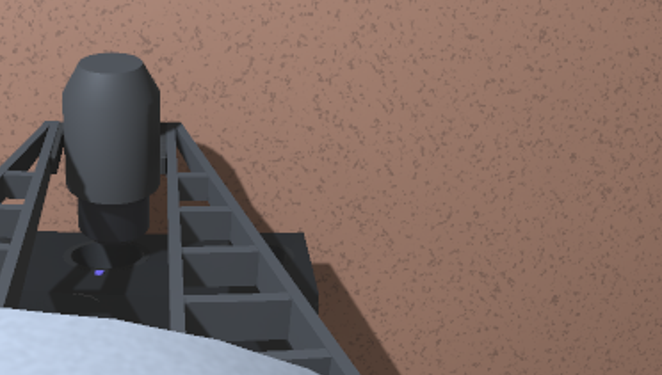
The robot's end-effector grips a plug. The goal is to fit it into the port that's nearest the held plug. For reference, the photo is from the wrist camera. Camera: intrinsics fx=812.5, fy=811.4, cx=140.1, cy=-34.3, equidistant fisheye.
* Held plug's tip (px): (114, 233)
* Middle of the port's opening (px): (106, 254)
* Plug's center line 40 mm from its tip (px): (110, 76)
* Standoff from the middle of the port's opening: 4.9 mm
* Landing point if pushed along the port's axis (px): (114, 251)

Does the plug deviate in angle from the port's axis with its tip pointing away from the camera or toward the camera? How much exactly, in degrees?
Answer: Away, 11°

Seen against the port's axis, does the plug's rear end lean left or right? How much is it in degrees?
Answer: 0°

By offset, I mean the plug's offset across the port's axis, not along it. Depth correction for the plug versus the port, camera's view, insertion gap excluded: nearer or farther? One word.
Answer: nearer

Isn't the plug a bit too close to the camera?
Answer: No
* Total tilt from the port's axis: 11°
